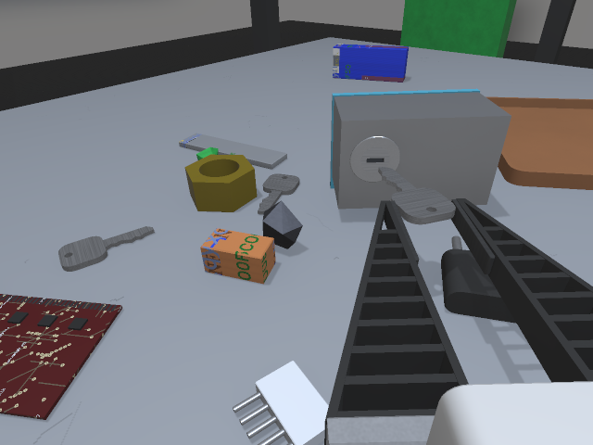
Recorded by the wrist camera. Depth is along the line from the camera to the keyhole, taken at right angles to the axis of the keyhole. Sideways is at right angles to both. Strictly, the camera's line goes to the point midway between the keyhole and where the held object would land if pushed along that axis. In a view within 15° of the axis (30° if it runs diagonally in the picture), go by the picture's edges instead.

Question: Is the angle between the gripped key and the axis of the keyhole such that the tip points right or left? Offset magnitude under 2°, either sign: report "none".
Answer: Left
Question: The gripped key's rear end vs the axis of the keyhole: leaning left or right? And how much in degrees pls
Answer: Right, 15°
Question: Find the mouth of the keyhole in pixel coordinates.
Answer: (375, 160)
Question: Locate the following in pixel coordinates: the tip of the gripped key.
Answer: (380, 169)
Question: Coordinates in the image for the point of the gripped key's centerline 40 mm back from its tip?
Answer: (426, 208)
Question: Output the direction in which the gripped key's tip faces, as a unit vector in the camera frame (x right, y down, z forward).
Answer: [-0.28, -0.50, 0.82]
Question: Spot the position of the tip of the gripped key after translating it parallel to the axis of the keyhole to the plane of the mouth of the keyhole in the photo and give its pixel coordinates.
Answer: (376, 159)
